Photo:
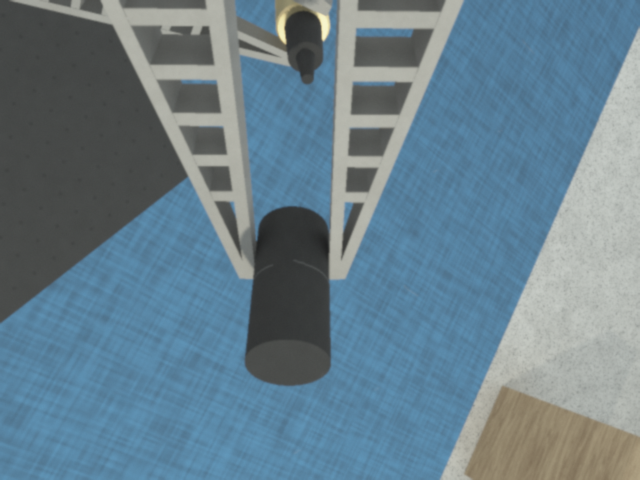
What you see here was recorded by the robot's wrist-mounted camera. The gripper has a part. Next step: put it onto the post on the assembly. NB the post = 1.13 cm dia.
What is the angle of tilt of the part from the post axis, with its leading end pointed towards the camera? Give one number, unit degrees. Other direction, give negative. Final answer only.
-7
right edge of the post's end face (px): (313, 79)
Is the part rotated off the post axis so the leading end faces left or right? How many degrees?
right, 4°
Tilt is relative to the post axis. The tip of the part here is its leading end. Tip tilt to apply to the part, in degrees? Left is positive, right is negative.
+4°
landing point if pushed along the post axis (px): (285, 80)
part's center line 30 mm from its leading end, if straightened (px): (300, 358)
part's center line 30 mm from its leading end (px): (288, 348)
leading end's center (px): (293, 230)
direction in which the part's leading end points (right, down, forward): [0.00, -0.72, 0.69]
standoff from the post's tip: 51.7 mm
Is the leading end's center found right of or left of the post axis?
left
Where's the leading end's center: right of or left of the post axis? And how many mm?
left, 6.0 mm
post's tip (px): (307, 79)
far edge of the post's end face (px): (307, 84)
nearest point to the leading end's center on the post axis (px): (320, 229)
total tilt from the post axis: 8°
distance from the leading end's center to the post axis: 6.0 mm
